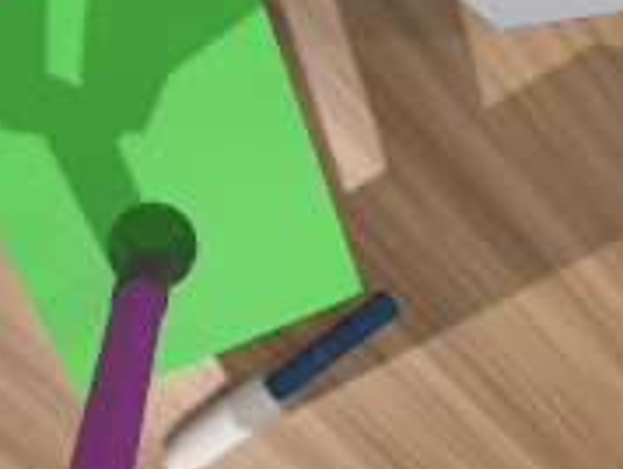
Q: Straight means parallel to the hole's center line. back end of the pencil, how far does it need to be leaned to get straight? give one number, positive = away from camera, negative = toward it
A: -5.5°
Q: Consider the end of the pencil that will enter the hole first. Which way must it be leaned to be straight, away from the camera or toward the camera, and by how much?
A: Away from the camera, 5.5°
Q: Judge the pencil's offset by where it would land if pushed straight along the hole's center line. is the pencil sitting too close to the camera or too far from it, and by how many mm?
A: too far from the camera, 4.8 mm
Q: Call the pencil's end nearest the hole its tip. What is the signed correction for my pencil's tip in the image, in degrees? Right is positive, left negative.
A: -3.4°
